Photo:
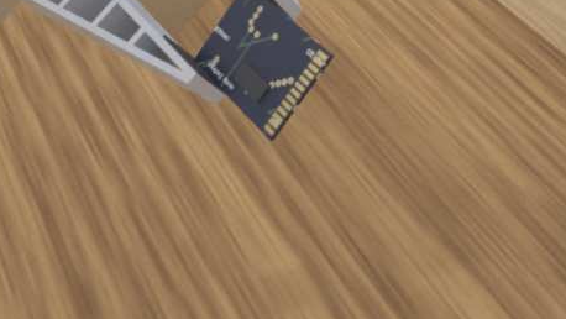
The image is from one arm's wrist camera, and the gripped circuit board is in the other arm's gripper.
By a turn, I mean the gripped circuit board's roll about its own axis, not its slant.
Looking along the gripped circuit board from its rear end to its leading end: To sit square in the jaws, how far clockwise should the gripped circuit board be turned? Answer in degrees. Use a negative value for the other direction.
-12
